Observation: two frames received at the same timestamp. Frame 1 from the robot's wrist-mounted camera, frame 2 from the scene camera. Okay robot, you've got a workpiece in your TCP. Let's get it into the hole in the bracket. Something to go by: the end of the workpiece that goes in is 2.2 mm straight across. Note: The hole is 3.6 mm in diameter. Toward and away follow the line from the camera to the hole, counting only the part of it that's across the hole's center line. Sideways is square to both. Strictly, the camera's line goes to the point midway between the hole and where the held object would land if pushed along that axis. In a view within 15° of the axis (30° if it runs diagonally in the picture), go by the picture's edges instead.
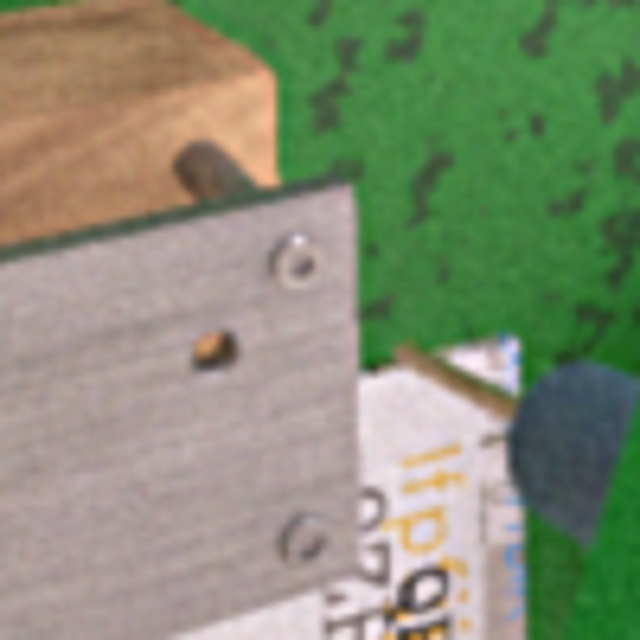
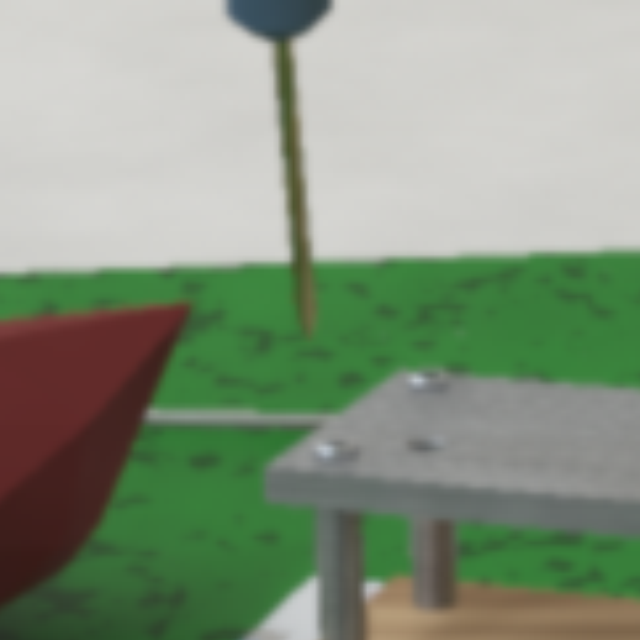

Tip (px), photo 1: (396, 350)
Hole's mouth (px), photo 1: (215, 353)
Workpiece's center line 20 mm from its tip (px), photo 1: (483, 394)
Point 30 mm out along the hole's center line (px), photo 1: (354, 523)
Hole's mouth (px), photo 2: (427, 444)
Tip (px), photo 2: (308, 340)
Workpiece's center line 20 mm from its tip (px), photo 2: (293, 167)
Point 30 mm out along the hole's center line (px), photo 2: (418, 156)
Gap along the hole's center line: 10.6 mm
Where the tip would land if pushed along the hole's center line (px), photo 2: (313, 439)
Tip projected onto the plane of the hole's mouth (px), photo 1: (346, 300)
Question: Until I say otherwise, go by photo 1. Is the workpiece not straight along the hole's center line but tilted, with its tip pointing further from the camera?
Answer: Yes
